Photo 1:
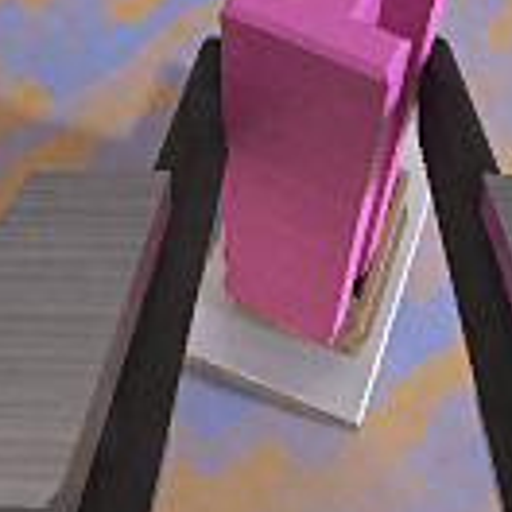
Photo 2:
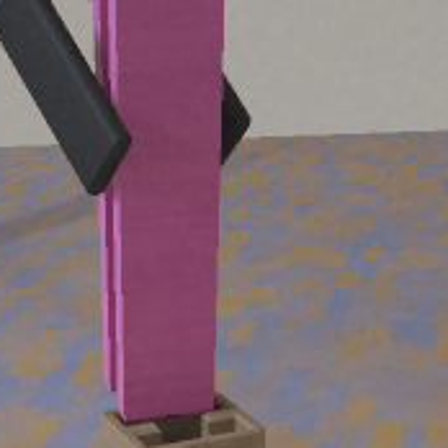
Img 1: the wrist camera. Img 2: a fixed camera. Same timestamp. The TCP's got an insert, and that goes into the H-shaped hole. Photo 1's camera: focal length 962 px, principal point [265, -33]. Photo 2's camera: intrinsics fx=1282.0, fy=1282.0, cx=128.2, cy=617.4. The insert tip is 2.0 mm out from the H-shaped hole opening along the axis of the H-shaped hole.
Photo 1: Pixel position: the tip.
[302, 272]
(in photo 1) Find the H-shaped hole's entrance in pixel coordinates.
[318, 213]
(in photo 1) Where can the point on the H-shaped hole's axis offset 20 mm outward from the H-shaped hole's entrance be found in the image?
[319, 185]
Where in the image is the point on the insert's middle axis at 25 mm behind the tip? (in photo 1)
[309, 224]
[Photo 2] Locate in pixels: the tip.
[158, 398]
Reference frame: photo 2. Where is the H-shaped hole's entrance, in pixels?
[181, 419]
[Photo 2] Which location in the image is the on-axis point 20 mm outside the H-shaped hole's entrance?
[177, 346]
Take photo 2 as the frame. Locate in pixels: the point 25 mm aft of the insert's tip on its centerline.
[157, 311]
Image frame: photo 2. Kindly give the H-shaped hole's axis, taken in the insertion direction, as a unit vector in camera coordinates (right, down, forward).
[0.07, 0.88, 0.48]
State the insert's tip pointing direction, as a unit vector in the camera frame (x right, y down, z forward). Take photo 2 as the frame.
[0.02, 0.80, 0.60]
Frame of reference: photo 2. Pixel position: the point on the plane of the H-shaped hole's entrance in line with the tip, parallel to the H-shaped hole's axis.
[158, 405]
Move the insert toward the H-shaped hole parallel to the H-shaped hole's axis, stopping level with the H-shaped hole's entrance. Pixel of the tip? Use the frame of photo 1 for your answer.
[302, 274]
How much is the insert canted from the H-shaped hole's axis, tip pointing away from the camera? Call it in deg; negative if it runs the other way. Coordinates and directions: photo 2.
8
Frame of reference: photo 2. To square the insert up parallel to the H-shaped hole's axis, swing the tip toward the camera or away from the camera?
toward
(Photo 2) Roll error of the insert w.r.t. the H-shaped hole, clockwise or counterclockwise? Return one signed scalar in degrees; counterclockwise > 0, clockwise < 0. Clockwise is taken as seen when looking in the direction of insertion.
-6
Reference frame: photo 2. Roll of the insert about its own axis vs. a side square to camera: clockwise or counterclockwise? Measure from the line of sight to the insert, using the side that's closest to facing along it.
counterclockwise
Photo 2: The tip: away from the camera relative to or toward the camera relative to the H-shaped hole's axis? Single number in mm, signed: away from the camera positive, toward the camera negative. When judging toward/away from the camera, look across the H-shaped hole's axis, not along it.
12.8
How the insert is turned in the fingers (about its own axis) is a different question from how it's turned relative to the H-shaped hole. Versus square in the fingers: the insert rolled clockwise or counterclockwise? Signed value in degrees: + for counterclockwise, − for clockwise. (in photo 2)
-25
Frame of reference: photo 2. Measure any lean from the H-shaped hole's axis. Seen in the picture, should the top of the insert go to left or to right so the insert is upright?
left
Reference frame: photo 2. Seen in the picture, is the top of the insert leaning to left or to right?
right
